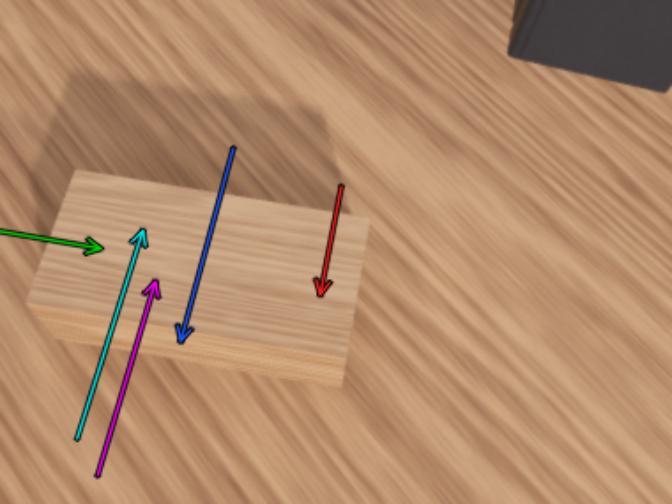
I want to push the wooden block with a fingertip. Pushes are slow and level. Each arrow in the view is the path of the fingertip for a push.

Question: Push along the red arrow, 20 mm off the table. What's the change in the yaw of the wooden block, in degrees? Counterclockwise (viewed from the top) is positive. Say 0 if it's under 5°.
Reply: -27
